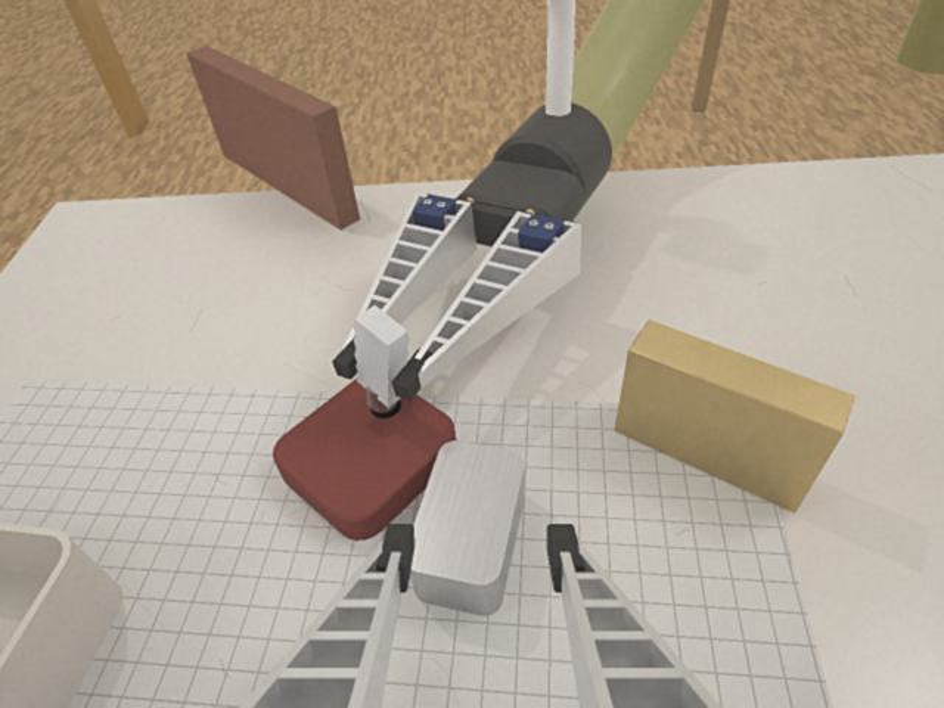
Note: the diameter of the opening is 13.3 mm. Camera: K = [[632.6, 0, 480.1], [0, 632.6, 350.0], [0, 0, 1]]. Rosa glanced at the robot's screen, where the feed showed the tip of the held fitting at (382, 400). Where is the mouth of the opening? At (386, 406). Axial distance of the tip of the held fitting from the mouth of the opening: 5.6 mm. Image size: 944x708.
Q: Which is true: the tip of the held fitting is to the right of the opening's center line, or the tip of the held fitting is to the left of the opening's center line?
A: Left

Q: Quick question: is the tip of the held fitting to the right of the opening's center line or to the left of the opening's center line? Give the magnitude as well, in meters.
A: 0.0012 m left

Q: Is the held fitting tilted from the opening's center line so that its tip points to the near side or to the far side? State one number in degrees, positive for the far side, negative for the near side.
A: 8

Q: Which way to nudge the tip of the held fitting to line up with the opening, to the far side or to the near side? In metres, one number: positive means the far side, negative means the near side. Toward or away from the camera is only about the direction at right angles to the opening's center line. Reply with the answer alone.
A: 0.0012

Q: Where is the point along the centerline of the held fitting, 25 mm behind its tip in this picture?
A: (381, 366)

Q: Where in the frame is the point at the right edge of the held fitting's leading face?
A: (395, 398)

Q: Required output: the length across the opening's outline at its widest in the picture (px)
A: 30

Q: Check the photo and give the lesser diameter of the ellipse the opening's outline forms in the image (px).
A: 22

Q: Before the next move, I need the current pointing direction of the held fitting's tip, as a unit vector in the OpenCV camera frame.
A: [-0.12, 0.62, 0.77]

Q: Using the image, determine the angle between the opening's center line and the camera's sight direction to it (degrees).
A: 40

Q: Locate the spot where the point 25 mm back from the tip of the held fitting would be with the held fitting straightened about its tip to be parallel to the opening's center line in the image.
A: (372, 362)

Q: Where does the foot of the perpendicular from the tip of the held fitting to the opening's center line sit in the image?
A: (384, 398)

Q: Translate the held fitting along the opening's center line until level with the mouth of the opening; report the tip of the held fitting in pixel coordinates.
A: (383, 408)
